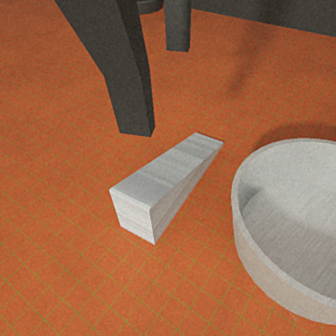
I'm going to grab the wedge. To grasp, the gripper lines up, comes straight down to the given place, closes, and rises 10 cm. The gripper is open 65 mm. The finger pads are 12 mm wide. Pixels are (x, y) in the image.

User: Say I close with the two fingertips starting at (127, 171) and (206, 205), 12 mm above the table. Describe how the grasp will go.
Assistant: It's held firmly, and lifts cleanly.
